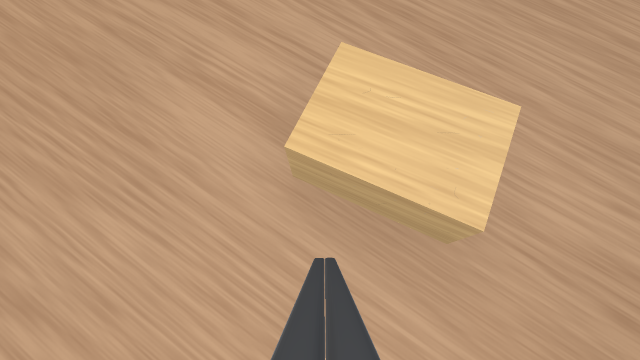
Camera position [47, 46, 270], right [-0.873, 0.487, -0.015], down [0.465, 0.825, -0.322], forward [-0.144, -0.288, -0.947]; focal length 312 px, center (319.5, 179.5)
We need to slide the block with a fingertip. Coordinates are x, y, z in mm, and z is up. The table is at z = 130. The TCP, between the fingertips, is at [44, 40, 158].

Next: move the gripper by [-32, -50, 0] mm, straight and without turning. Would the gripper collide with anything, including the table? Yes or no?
Yes

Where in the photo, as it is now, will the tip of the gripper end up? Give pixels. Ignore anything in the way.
[331, 114]
